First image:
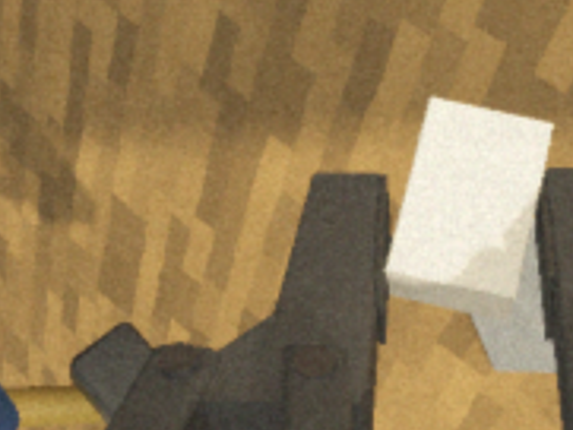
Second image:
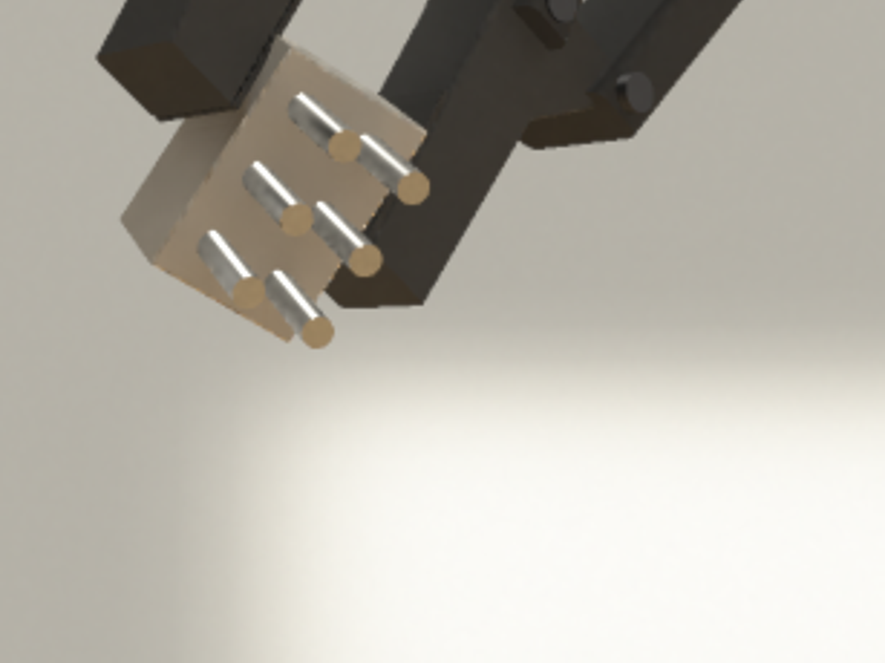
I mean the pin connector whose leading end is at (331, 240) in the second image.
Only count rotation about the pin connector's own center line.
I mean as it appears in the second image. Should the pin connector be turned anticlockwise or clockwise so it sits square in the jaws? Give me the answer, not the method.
clockwise
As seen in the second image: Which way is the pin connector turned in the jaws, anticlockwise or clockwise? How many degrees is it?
anticlockwise, 14 deg
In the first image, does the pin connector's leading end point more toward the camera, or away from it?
away
